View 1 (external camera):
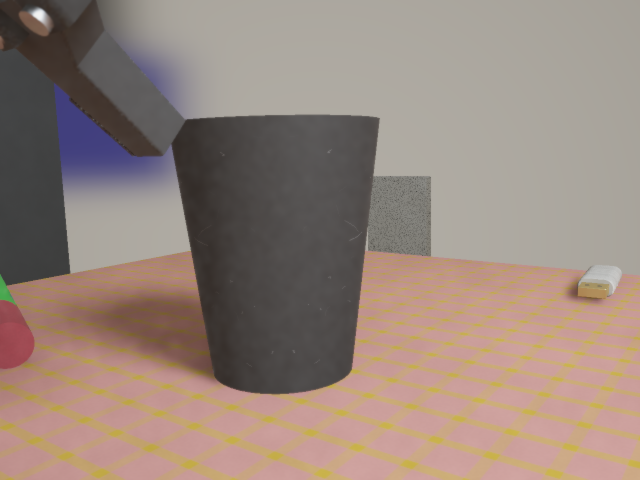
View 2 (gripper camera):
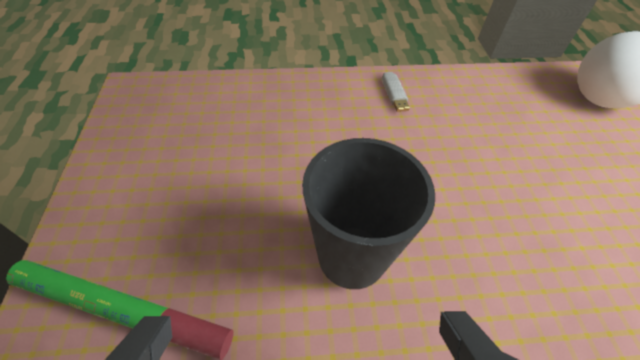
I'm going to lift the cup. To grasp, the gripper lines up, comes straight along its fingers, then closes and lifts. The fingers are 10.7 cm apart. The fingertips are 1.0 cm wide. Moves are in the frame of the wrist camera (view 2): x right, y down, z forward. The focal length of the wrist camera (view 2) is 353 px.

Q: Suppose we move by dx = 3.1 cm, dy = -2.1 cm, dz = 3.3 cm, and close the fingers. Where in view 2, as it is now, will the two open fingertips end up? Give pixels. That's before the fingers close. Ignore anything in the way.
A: (262, 256) and (478, 253)

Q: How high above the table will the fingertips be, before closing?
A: 6.2 cm

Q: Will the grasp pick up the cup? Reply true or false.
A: false

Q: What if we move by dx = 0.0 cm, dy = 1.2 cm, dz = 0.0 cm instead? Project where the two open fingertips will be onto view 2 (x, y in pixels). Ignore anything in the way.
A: (171, 356) and (439, 351)

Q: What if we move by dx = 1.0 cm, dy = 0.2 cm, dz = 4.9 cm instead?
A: (229, 291) and (427, 289)
